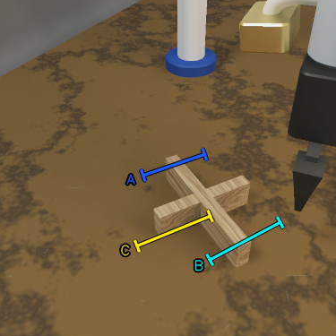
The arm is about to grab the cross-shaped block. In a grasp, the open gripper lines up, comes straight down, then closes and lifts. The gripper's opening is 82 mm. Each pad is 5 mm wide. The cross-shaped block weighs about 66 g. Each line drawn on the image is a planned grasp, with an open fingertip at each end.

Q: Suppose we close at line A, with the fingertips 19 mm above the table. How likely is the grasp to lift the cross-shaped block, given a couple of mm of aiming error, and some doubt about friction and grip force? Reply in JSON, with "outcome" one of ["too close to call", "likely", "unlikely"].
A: {"outcome": "likely"}
